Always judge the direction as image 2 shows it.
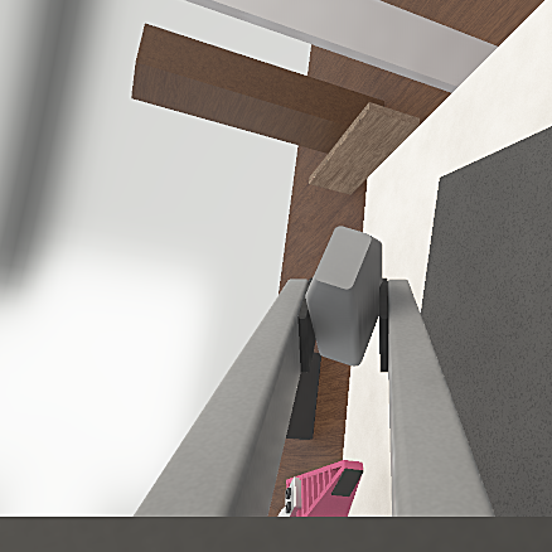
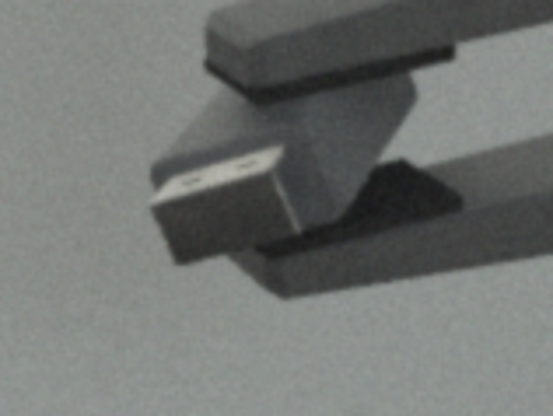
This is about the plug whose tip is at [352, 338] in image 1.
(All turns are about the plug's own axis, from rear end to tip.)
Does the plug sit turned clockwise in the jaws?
No
